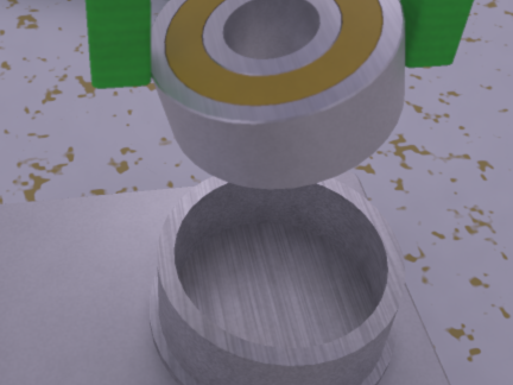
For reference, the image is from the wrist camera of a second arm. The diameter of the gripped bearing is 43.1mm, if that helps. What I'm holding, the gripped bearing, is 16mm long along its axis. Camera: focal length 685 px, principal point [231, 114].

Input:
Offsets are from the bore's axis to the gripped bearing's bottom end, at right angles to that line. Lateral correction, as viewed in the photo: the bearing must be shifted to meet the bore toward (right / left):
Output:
Right
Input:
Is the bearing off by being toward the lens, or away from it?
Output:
Away from the lens, 9 mm.
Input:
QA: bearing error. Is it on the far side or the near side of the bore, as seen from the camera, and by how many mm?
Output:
Far side, 9 mm
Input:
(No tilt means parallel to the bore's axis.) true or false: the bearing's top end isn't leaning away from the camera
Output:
true
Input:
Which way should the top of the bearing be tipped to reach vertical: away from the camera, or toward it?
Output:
away
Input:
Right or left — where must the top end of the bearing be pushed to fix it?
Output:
It must be pushed to the right.
